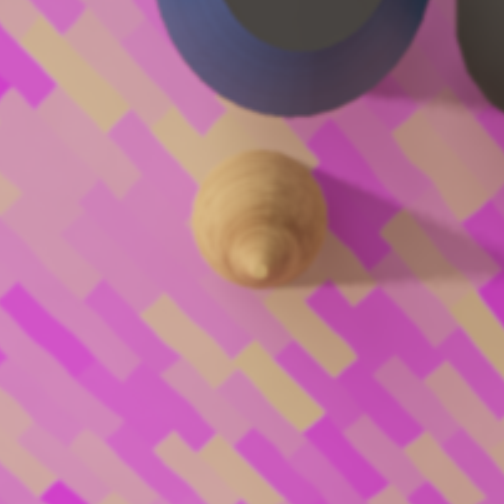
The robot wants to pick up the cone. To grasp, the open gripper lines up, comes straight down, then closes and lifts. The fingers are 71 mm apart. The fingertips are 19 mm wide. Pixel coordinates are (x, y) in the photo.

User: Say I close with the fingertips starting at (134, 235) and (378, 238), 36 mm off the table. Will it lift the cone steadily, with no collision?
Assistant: Yes
